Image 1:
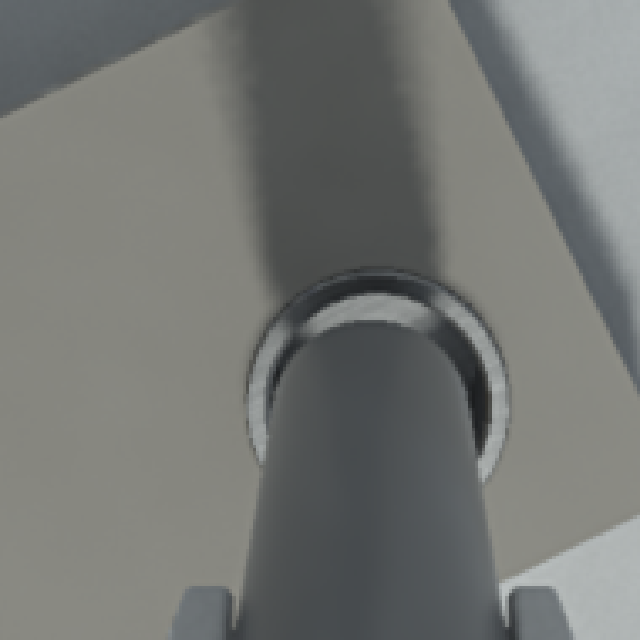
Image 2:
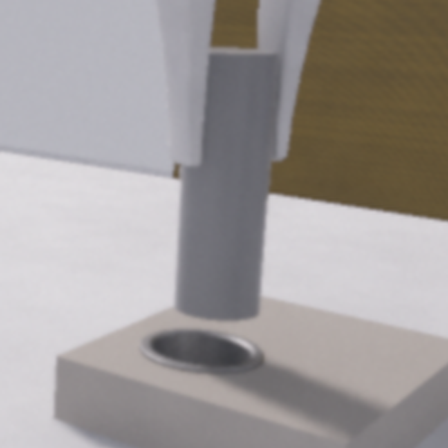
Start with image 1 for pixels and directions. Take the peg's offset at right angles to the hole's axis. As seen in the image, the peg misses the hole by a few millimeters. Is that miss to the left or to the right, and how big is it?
To the left, 1 mm
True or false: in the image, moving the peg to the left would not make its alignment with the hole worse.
False
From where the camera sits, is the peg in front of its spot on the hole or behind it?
in front
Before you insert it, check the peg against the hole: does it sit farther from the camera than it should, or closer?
Closer
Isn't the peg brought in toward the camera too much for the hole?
Yes
